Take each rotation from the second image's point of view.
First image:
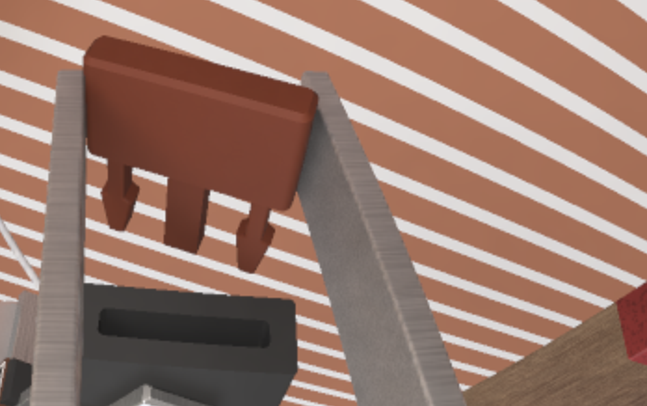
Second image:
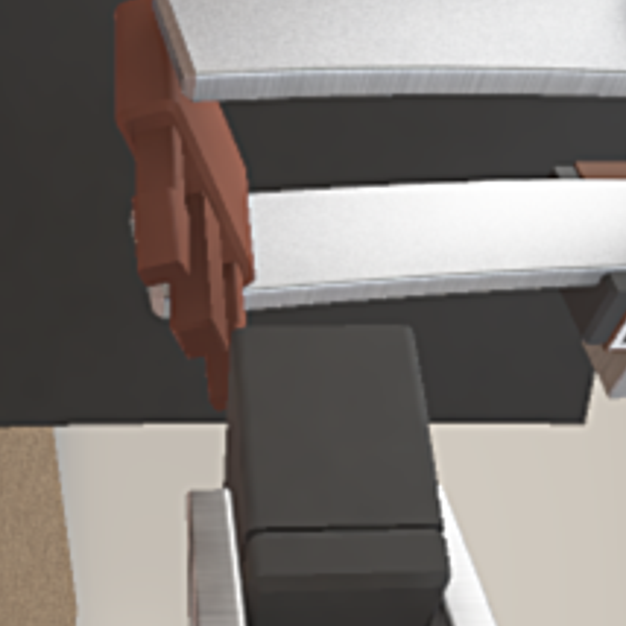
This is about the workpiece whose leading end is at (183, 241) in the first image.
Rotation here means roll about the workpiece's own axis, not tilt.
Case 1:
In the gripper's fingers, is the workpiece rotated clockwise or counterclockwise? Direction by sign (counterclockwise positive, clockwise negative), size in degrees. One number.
24
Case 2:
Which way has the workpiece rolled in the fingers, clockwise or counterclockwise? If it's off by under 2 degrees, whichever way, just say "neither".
counterclockwise
